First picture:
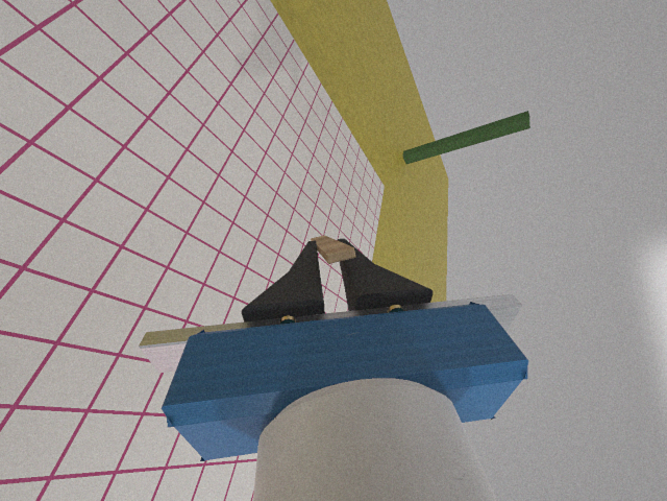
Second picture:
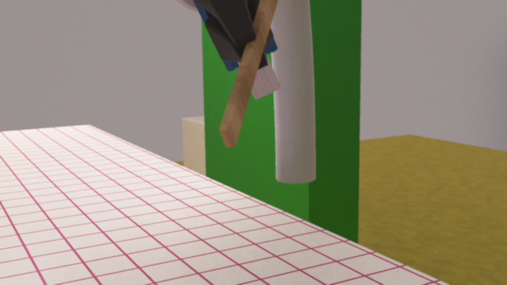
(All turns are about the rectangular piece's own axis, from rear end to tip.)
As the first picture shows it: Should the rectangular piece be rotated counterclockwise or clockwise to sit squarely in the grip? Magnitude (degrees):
Clockwise, 8°
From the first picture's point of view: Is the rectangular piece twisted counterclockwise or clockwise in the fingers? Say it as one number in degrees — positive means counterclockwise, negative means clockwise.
+8
